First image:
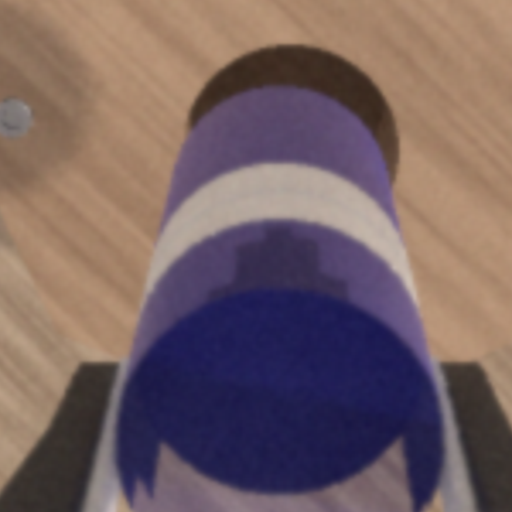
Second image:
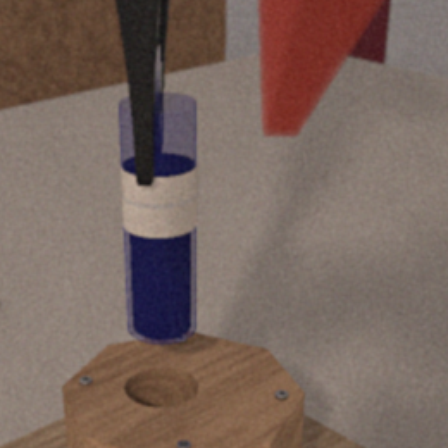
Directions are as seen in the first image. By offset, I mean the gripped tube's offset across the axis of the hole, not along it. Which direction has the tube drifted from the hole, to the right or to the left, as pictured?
It has drifted to the left.
